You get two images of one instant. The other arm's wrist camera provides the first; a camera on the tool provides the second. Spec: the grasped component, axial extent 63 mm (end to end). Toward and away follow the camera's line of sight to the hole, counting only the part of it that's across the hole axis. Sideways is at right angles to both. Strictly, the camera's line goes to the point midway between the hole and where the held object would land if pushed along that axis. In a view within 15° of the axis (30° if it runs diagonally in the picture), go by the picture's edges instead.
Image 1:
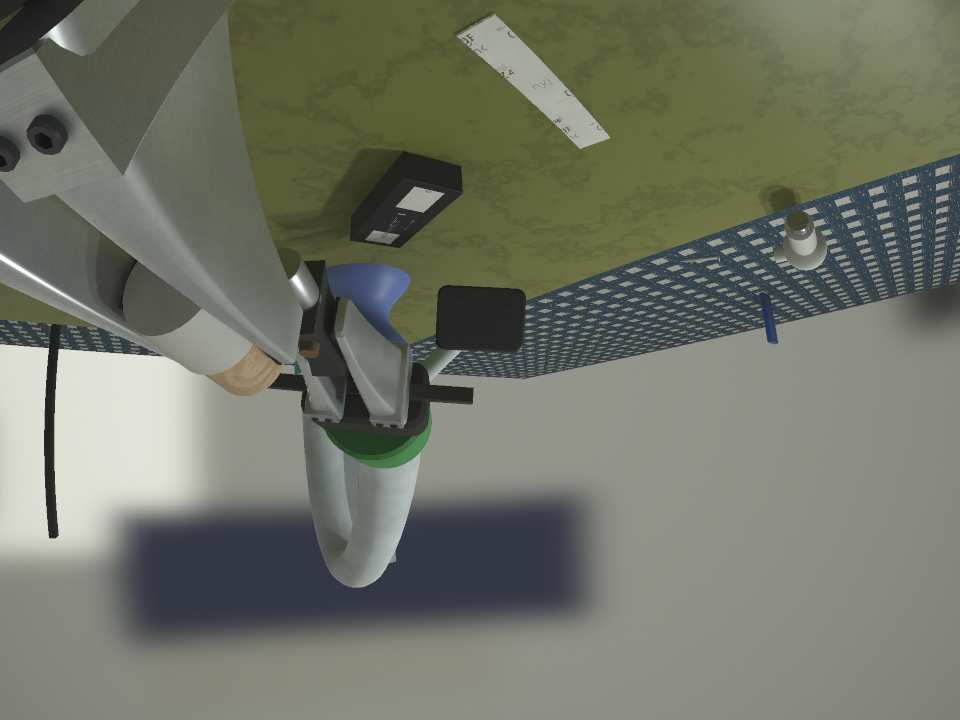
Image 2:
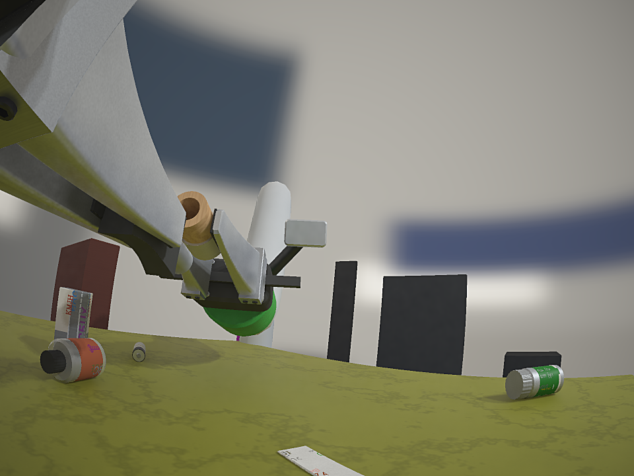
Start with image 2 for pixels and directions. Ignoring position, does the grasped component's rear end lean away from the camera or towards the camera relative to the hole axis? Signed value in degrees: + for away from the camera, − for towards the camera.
0

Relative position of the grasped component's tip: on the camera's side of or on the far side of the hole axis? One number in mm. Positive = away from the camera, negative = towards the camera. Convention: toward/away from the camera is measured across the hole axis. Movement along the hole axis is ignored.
-26.1

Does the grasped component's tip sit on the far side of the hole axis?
no

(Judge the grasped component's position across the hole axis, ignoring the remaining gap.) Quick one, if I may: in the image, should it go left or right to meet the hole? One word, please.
right

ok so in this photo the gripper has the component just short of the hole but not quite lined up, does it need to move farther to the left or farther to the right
farther to the right

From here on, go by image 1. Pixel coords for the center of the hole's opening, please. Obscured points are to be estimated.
[249, 357]

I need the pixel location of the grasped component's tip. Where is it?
[280, 265]

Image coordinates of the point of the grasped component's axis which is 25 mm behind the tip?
[304, 302]

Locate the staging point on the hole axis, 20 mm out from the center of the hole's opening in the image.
[274, 380]

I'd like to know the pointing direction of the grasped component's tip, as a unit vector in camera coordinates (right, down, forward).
[0.00, -0.37, -0.93]

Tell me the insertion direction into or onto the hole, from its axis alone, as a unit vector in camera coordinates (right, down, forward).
[0.00, -0.37, -0.93]

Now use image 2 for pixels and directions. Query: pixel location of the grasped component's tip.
[180, 261]

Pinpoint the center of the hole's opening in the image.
[187, 208]

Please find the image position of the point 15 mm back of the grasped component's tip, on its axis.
[170, 249]

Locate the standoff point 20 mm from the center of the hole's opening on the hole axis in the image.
[176, 188]

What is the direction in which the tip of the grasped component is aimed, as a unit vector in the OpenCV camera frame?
[-0.05, 0.43, 0.90]

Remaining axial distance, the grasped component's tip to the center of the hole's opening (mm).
1.9 mm

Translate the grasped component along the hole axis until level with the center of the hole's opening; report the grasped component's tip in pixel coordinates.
[181, 262]

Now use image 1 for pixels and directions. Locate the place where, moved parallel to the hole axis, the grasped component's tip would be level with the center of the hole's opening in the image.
[278, 262]
